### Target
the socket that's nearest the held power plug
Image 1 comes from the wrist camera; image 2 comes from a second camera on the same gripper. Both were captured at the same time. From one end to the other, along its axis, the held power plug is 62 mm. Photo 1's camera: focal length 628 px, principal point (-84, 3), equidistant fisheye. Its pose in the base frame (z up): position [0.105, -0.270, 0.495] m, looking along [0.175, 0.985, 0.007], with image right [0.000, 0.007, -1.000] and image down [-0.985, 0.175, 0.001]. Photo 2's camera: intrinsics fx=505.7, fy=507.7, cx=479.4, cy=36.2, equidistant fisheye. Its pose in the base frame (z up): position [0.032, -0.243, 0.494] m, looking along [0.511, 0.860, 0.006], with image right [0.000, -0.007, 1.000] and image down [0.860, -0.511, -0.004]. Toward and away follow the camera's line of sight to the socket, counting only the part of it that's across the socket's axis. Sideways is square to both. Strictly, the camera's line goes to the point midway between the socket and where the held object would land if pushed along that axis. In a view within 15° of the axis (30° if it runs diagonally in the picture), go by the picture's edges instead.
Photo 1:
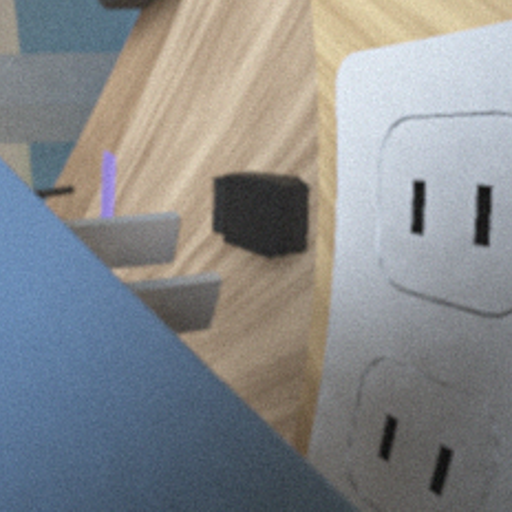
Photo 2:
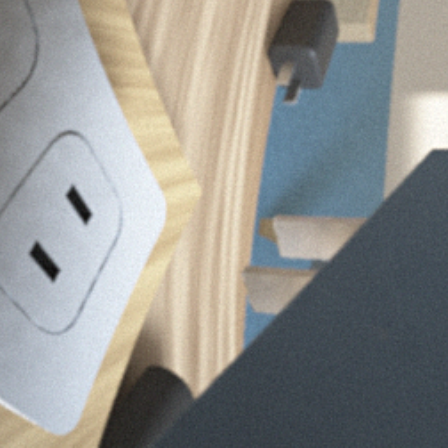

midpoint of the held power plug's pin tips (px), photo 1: (195, 266)
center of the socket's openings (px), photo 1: (449, 211)
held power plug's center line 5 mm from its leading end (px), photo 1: (152, 271)
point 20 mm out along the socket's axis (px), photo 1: (339, 237)
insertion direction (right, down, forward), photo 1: [1.00, 0.00, -0.01]
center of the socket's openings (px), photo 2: (62, 232)
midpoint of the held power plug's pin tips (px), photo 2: (263, 260)
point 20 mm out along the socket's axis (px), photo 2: (152, 255)
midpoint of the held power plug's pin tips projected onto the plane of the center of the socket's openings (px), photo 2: (63, 221)
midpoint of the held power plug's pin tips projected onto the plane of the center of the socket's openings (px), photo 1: (441, 218)
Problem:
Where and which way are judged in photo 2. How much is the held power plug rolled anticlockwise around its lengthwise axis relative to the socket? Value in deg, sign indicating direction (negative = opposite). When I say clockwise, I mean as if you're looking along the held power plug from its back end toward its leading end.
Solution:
-20
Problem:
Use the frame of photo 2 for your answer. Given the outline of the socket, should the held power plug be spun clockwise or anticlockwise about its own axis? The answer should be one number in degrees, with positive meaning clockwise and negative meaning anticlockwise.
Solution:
-20
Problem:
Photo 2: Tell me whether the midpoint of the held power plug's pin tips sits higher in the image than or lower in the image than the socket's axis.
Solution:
higher
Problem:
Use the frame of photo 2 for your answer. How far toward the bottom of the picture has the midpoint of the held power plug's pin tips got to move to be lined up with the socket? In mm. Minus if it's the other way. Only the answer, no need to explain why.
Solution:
+1.8
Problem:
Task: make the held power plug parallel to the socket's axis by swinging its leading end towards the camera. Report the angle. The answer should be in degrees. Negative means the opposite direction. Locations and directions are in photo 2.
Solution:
-1
